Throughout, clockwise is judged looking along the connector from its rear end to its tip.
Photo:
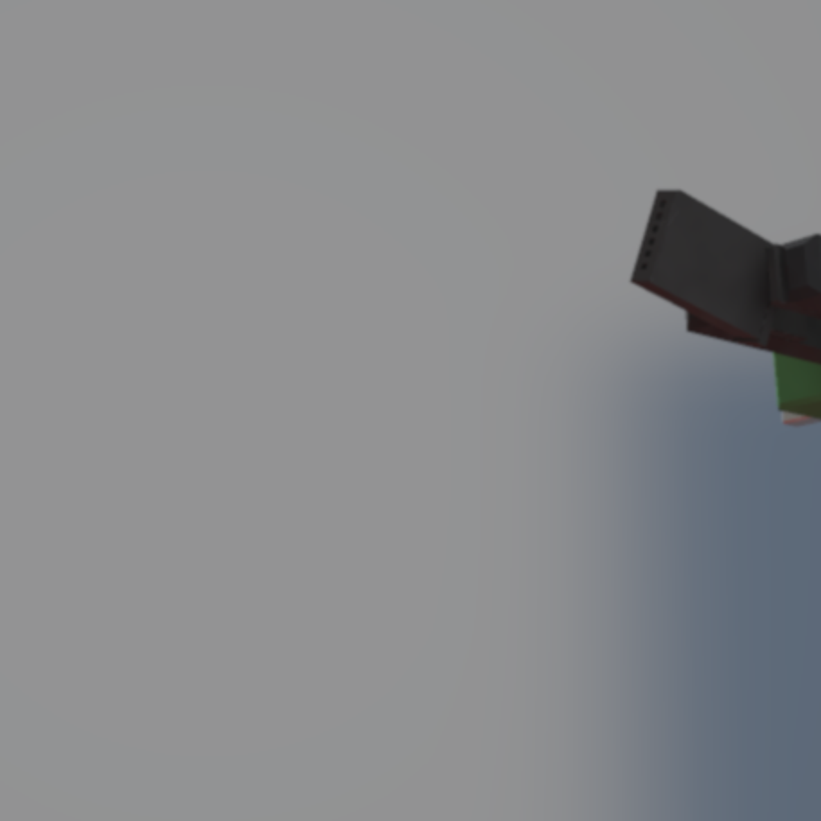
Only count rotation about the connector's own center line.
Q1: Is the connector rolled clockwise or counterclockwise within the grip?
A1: Counterclockwise
